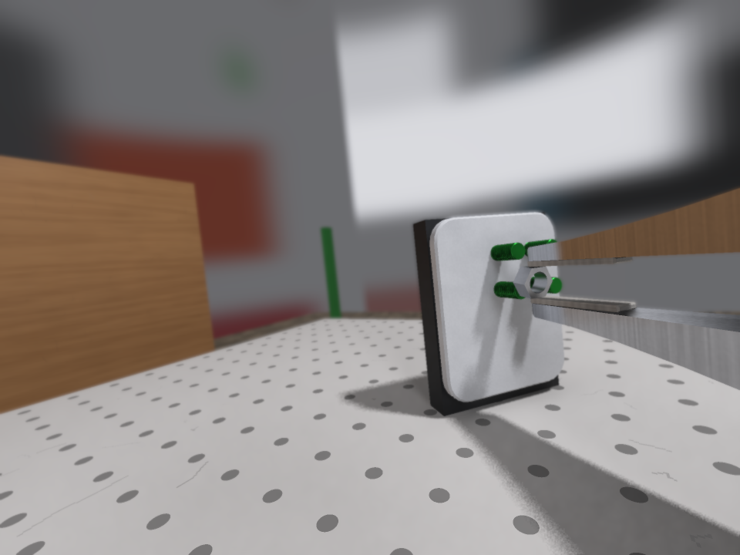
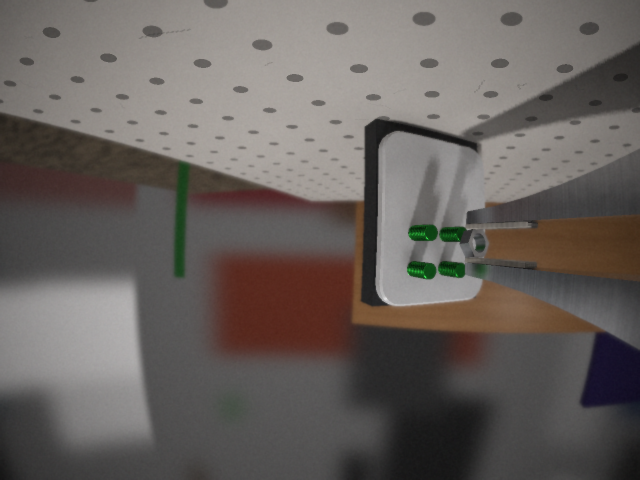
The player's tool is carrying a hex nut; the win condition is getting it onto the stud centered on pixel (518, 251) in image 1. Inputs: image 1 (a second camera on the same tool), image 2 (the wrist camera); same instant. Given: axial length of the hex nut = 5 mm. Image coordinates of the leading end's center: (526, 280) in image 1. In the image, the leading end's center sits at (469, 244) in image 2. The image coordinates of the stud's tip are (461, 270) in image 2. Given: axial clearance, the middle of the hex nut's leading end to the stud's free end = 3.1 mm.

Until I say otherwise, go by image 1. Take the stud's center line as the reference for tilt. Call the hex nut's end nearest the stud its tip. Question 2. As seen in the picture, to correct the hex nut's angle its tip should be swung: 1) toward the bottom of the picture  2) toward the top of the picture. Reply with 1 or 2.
1
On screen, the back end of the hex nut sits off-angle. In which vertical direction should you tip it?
Up
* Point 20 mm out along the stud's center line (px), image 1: (572, 246)
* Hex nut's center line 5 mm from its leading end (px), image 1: (538, 282)
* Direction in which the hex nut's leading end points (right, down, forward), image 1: [-0.30, -0.13, 0.94]
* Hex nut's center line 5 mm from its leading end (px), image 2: (479, 242)
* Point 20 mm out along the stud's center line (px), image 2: (501, 275)
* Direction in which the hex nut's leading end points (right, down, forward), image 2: [-0.31, 0.11, 0.94]
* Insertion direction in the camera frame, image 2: [-0.30, -0.01, 0.95]
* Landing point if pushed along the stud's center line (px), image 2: (463, 244)
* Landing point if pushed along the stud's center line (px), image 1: (519, 280)
